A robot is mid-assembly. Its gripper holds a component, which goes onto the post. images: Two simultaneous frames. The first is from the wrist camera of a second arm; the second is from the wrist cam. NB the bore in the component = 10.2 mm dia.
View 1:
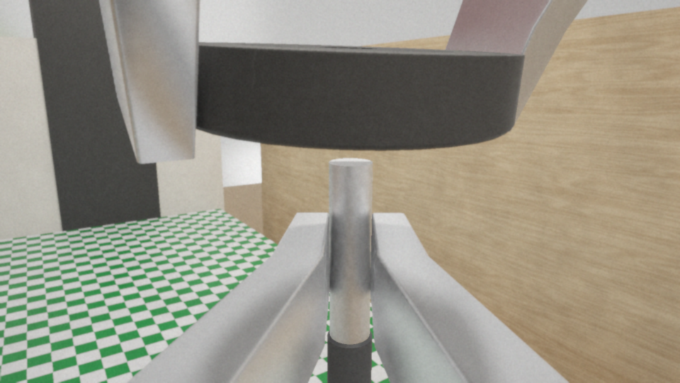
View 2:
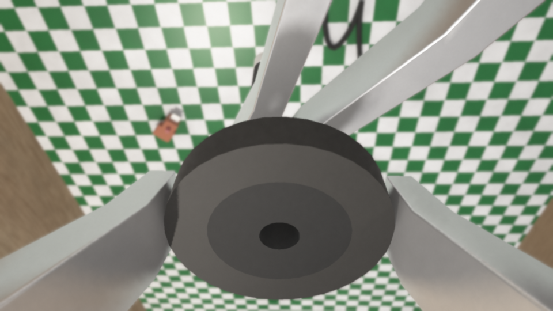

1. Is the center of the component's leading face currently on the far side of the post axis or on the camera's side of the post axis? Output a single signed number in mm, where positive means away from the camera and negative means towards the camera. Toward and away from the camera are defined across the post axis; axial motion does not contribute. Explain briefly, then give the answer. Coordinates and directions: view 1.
View 1: leading end at [345, 114], post at [350, 162]
View 2: leading end at [279, 204], post at [252, 201]
Let g be the gap along the axis, d the offset away from view 1's camera, and s the offset to the right in view 1
s ≈ -1.0 mm
In view 1 it looks 8.5 mm out along the axis: 0.98 g + 0.18 d = 8.5
In view 2 it looks 0.0 mm out along the axis: 0.76 g + 0.59 d - 0.29 s = 0.0
Solving: g = 11.5 mm, d = -15.3 mm
Answer: -15.3
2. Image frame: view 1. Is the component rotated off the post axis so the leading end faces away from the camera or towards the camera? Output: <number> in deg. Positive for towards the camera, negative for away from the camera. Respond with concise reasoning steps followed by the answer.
If it were straight, the component would be seen about 86° from end-on
It's seen about 81° from end-on
Its tail end leans 86 - 81 = 5° towards the camera, so its leading end points away from the camera
Answer: -5
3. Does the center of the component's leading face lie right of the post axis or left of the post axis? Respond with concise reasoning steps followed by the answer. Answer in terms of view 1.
Leading end at [345, 114], post at [350, 162]
Gap along the axis ≈ 11.4 mm
Pushed straight on, it lands at [345, 177]
Its miss has a component of 5.0 px left
Scale that way ≈ 4.97 px/mm
Offset = 5.0 / 4.97 = 1.0 mm
Answer: Left
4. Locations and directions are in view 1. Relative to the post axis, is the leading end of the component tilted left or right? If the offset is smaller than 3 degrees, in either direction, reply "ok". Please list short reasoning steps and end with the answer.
Leading end at [345, 114]
10 mm back along its center line: [347, 56]
If it were straight, that would be at [346, 56]
The difference has a component of 1.8 px right
At about 5.79 px/mm, that's 1.8 / 5.79 = 0.3 mm
Its tail end leans asin(0.3 / 10) = 2° that way, so its leading end points left
Answer: ok
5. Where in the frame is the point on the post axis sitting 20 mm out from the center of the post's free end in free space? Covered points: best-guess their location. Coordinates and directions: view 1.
[351, 66]
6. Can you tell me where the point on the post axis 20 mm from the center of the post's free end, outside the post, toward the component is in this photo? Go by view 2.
[246, 256]
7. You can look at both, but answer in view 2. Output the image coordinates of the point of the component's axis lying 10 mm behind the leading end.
[279, 232]
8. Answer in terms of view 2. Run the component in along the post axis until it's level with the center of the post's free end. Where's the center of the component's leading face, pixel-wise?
[280, 174]
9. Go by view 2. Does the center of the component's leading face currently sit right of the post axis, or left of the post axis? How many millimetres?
Right, 8.2 mm
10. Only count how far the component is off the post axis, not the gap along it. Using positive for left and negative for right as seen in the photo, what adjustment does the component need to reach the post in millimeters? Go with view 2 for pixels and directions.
+8.2 mm
